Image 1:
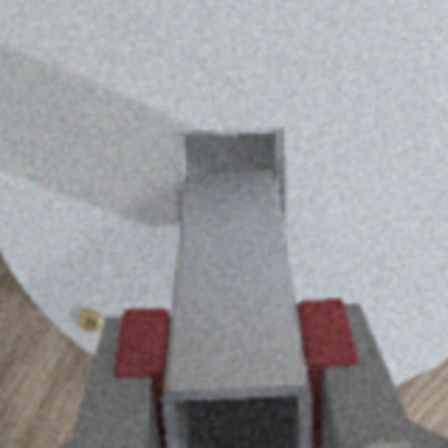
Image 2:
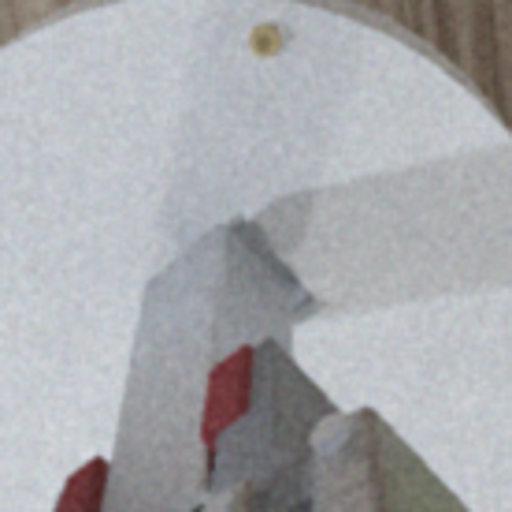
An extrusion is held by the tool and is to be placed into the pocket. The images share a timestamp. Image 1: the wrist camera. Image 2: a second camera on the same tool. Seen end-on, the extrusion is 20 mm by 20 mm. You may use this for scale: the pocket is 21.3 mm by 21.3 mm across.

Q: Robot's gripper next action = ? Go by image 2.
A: Tilt the extrusion's tail end 2° left, pivoting on its tip. Move the extrusion 4 mm right and 3 mm away from the camera. Then push it straight in.
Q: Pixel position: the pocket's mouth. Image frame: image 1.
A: (230, 181)
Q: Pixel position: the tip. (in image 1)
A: (232, 215)
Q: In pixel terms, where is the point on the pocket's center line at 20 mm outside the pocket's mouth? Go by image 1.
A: (232, 220)
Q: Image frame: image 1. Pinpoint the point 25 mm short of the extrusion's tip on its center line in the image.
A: (233, 265)
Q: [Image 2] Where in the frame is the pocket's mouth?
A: (237, 295)
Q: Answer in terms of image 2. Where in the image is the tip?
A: (217, 291)
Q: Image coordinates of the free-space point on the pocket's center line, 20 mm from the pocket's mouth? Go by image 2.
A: (231, 342)
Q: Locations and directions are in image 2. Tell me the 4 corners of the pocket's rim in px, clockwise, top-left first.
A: (159, 287), (243, 221), (316, 302), (232, 365)
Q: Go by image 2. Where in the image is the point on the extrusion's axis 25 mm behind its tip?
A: (212, 357)
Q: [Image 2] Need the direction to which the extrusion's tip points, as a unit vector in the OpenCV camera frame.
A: [-0.07, -0.34, 0.94]
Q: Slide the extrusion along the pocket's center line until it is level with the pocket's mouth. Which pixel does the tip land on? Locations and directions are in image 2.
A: (219, 276)
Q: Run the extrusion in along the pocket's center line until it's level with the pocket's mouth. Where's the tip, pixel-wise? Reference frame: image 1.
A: (231, 202)
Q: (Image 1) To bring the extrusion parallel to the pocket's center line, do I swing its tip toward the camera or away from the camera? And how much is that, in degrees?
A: toward, 2°
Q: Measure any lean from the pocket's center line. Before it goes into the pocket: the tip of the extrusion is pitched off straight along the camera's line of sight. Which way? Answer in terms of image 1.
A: Away from the lens
